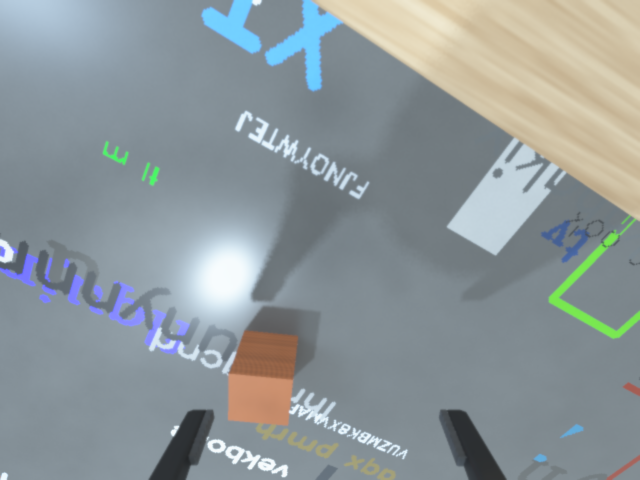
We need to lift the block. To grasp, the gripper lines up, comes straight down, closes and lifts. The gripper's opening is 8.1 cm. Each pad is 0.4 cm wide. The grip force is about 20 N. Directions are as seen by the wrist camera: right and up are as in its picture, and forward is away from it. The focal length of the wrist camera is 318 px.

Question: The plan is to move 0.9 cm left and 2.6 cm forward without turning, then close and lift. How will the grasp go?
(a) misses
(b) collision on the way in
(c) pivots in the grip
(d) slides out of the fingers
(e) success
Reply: e

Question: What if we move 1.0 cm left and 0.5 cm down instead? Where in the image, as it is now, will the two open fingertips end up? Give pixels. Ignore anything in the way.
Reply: (185, 426) and (410, 426)
